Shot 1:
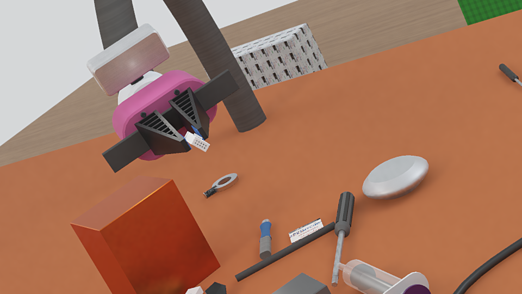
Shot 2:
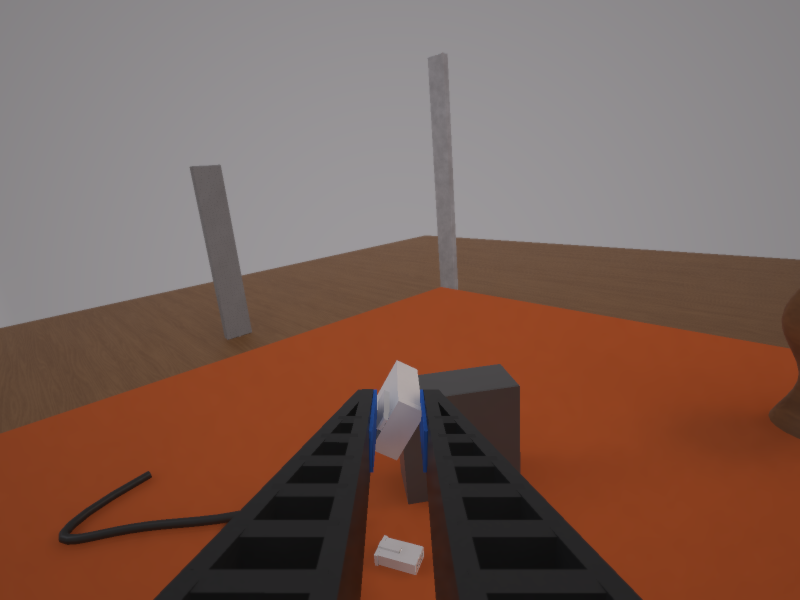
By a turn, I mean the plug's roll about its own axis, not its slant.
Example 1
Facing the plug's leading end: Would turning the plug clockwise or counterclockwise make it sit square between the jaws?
clockwise

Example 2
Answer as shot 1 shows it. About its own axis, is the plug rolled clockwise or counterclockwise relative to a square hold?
counterclockwise

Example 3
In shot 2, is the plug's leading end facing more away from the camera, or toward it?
away

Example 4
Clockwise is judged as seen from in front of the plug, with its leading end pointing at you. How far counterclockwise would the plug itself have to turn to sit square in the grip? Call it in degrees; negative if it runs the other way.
-27

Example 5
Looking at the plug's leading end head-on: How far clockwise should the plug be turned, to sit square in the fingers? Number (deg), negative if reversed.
27

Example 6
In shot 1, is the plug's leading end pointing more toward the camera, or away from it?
toward
